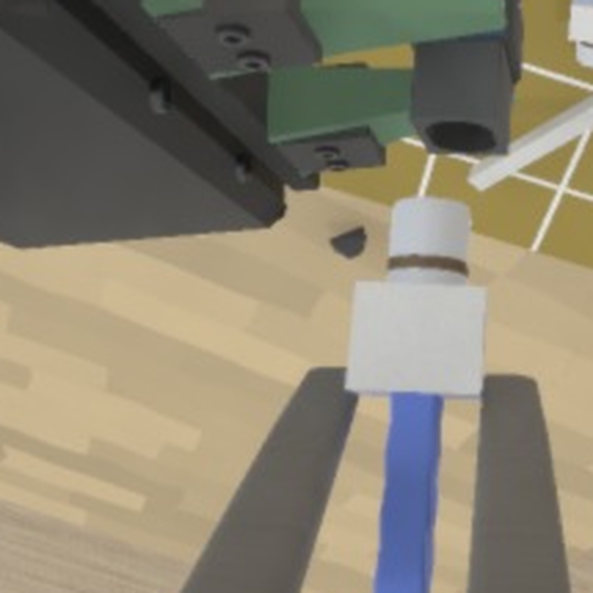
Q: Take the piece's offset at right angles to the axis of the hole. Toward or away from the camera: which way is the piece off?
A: Toward the camera
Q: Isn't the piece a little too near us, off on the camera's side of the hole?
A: Yes
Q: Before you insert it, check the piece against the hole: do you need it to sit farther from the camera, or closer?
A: Farther
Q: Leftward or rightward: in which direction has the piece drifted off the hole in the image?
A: Leftward
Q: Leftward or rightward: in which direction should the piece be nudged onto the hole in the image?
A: Rightward
